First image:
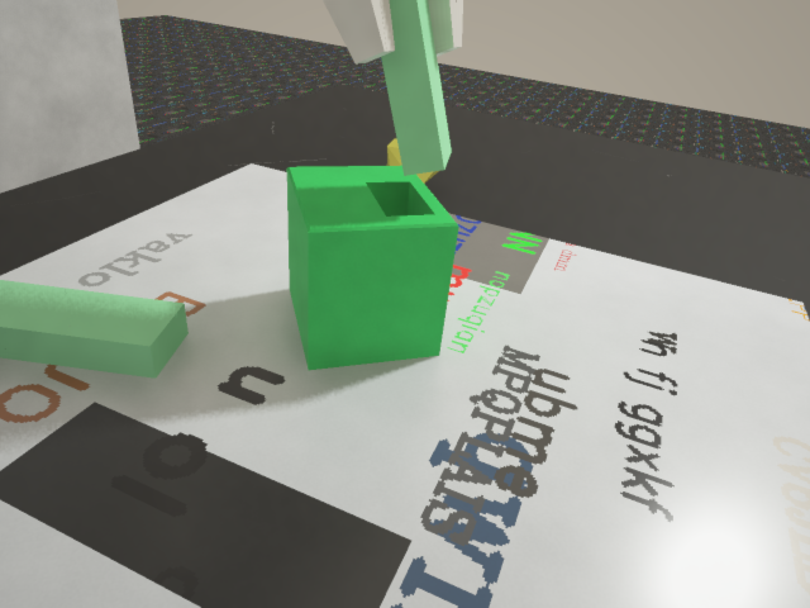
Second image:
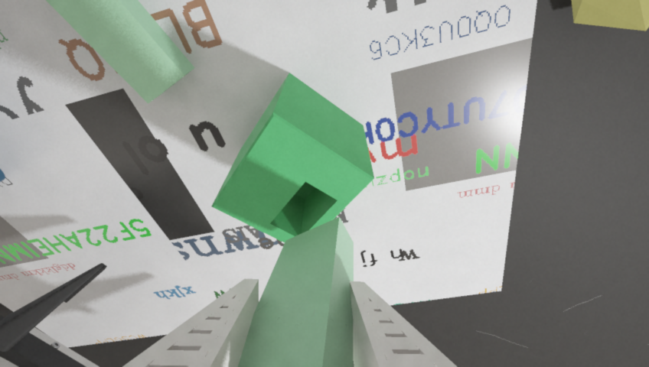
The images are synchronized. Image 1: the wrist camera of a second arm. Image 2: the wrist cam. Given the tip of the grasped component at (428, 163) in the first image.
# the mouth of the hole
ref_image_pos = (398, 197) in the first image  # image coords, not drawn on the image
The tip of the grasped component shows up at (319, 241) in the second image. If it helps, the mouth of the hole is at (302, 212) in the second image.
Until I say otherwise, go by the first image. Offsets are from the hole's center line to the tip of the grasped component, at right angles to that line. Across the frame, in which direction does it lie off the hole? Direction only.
right
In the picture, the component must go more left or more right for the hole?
More left
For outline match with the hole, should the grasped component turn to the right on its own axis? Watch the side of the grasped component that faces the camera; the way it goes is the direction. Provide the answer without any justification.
Yes
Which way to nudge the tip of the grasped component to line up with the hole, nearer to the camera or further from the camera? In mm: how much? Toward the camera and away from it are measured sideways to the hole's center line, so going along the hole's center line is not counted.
Nearer, 3.0 mm
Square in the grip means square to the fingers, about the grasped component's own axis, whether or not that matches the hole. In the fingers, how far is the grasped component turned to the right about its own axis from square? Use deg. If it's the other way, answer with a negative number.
30.6
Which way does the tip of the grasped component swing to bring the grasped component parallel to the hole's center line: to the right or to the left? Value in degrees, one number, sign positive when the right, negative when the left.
-16.2
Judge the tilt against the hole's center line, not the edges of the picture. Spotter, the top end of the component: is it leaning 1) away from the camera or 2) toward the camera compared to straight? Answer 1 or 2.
1
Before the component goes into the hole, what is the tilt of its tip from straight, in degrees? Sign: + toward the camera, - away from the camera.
+6.1°
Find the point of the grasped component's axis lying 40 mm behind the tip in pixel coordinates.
(406, 30)
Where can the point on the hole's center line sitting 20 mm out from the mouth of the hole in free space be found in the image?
(404, 138)
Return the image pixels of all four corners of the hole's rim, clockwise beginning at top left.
(365, 182), (409, 181), (435, 214), (386, 216)
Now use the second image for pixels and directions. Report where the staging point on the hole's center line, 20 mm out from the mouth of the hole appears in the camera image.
(298, 246)
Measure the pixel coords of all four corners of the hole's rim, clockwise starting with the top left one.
(305, 181), (337, 200), (300, 239), (269, 223)
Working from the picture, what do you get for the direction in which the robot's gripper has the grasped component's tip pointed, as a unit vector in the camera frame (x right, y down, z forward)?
[0.09, -0.31, 0.95]
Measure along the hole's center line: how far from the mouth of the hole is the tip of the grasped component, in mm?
11.8 mm
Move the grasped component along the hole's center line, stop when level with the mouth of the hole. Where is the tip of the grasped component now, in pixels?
(320, 221)
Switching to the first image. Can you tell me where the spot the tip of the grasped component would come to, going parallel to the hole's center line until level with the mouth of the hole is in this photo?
(425, 197)
